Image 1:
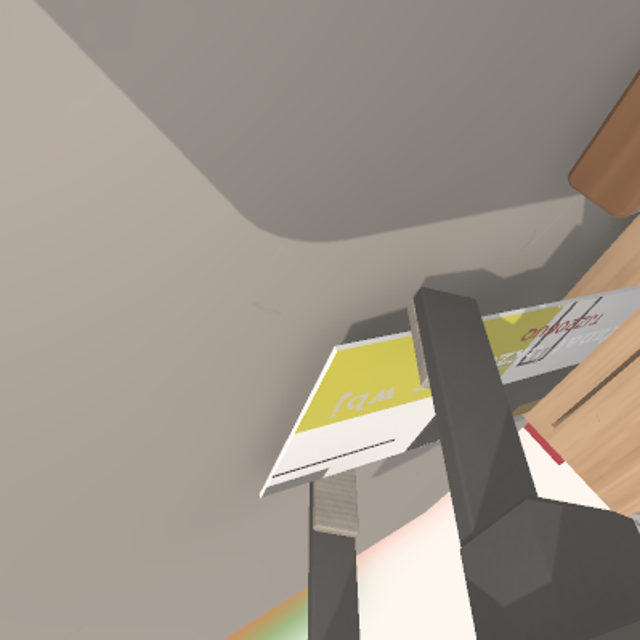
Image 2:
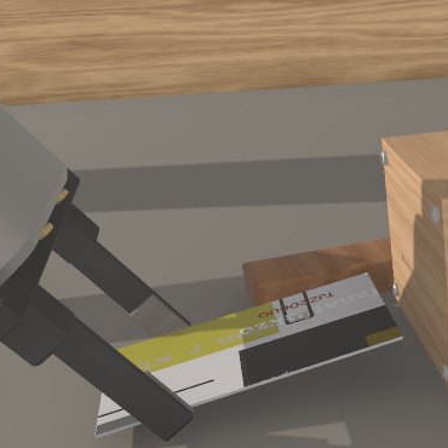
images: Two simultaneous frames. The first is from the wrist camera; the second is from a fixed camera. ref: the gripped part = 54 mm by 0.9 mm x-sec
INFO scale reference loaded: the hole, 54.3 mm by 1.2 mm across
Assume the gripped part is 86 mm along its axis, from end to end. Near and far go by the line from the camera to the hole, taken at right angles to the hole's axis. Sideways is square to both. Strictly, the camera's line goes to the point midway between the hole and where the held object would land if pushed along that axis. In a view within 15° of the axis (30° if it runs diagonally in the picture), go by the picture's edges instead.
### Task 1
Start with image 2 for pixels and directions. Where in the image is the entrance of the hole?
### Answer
[421, 285]
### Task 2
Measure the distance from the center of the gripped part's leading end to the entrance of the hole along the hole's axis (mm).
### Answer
10.7 mm
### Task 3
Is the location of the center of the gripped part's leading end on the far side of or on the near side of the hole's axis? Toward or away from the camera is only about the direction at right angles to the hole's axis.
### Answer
far side
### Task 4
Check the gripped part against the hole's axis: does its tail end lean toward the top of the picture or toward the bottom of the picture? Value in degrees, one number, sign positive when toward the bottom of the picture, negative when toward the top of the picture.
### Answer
9
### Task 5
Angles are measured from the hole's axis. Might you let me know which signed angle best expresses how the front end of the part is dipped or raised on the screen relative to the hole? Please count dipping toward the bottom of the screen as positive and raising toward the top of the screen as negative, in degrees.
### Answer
-9°
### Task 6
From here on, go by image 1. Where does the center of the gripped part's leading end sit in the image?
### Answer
[586, 355]
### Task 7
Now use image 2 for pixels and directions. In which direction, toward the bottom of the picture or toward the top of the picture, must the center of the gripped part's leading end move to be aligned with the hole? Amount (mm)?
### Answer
up, 3.6 mm
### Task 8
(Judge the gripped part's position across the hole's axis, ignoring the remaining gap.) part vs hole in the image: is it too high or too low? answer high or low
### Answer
low
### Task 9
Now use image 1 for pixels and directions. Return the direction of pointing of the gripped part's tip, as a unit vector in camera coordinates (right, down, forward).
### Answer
[0.90, -0.10, 0.42]
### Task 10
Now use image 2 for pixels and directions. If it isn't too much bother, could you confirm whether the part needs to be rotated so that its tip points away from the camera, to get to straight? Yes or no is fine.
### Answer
Yes
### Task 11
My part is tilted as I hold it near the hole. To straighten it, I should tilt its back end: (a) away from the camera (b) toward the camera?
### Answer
b
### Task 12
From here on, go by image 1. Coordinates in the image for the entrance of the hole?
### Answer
[613, 375]
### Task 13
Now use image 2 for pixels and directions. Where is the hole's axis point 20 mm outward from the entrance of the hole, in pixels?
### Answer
[355, 295]
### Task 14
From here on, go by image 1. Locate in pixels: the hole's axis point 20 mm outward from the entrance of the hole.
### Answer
[573, 400]
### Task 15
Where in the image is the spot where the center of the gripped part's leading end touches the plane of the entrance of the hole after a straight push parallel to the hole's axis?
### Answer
[607, 343]
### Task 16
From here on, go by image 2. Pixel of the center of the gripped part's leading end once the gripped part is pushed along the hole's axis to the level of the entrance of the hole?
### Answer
[417, 297]
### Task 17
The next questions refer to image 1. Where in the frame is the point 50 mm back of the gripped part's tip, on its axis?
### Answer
[437, 395]
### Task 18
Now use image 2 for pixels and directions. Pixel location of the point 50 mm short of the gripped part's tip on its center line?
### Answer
[224, 353]
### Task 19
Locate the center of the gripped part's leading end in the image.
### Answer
[384, 302]
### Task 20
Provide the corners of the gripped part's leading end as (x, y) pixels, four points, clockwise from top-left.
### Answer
[368, 273], [402, 334], [402, 336], [368, 276]
